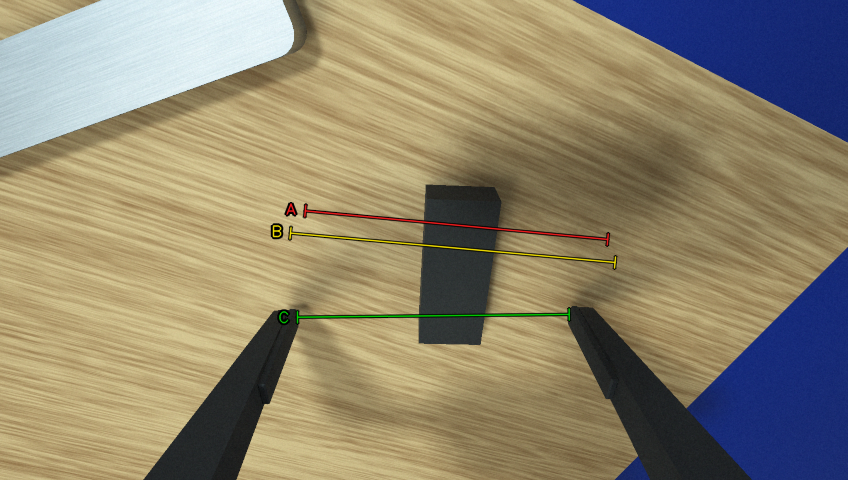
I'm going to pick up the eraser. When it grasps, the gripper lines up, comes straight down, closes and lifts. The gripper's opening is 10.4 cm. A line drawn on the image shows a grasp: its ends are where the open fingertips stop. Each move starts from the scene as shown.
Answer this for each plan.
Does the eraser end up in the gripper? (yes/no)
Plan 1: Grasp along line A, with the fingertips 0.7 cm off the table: yes
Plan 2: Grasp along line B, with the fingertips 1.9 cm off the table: no
